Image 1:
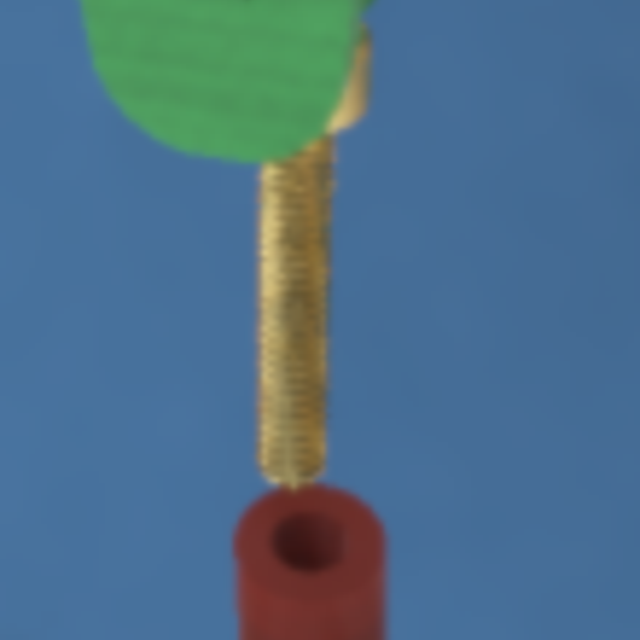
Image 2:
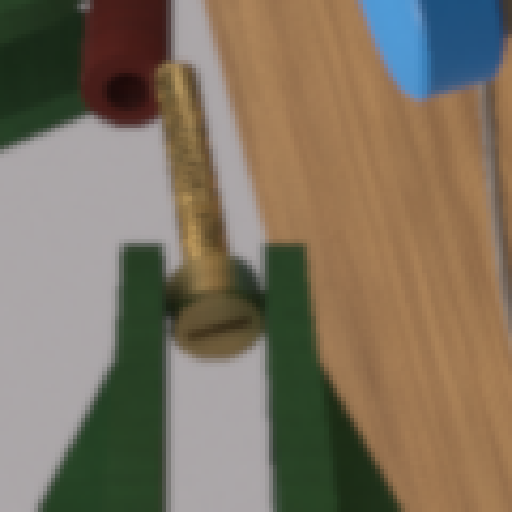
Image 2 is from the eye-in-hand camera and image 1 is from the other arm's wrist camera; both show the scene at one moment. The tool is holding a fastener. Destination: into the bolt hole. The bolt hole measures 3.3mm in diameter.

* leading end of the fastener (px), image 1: (291, 465)
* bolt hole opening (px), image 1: (309, 541)
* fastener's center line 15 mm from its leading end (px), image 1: (296, 172)
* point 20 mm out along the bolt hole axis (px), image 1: (298, 172)
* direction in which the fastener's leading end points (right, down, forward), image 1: [0.03, 0.90, 0.43]
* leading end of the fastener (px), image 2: (176, 77)
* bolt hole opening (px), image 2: (127, 91)
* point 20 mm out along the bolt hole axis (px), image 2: (119, 318)
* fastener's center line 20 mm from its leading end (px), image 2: (215, 305)
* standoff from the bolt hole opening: 0.5 mm
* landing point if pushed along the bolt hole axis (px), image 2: (176, 72)
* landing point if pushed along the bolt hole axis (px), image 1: (291, 473)
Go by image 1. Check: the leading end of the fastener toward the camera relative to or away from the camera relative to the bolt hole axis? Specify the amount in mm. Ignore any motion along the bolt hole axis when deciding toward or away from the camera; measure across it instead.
away, 3.7 mm
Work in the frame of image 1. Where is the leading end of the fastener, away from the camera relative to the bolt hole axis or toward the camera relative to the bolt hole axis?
away
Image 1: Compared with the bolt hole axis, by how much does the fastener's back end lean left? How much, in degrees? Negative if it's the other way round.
-2
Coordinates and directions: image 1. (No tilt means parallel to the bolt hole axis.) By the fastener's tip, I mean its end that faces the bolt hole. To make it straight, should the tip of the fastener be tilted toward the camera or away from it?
The tip should be tilted 6° away from the camera.
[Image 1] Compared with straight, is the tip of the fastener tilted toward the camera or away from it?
The tip is tilted 6° toward the camera.
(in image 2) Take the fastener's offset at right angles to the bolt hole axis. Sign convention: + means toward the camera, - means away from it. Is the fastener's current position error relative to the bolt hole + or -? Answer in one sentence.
The error is +.
